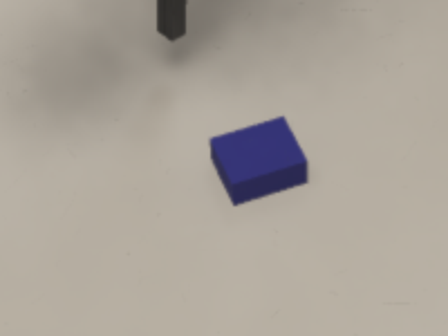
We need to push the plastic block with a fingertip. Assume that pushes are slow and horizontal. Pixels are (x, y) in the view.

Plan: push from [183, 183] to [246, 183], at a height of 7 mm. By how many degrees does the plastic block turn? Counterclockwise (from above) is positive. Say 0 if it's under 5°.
28
